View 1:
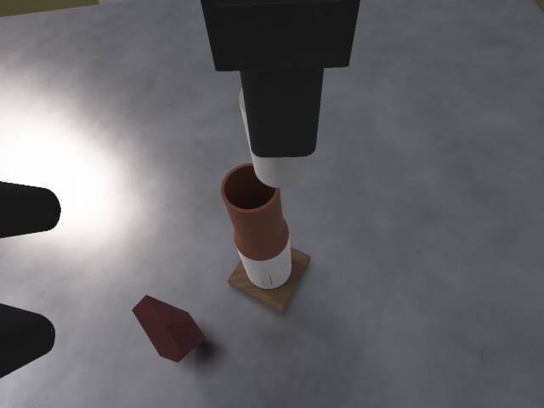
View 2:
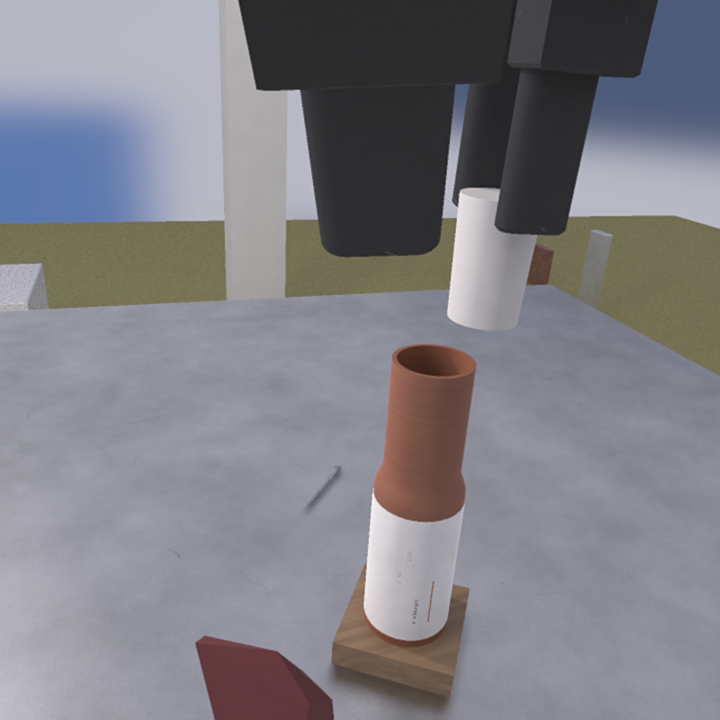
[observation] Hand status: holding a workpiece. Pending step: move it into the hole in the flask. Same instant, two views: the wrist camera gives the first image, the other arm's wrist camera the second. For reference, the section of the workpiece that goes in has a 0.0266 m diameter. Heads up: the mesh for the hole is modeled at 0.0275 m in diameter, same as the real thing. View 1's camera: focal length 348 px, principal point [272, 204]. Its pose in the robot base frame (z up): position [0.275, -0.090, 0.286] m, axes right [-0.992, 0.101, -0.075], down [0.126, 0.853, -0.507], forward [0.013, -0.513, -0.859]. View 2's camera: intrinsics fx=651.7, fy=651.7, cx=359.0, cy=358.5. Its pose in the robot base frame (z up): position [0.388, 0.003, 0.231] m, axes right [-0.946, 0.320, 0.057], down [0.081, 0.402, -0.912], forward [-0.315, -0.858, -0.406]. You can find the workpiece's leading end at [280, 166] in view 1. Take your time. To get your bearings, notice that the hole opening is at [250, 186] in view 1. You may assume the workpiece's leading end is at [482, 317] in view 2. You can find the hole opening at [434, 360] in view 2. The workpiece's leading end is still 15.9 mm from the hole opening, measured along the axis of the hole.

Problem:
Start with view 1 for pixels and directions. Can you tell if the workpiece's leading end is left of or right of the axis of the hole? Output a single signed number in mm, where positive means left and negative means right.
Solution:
-16.7
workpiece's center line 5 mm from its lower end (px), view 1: [280, 159]
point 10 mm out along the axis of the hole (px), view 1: [247, 175]
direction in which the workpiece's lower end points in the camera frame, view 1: [0.05, 0.51, 0.86]
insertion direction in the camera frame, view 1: [0.08, 0.51, 0.86]
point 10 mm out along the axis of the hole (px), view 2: [436, 334]
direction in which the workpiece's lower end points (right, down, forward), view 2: [-0.08, 0.91, 0.40]
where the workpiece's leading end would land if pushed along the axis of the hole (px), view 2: [476, 357]
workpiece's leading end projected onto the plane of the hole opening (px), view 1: [282, 184]
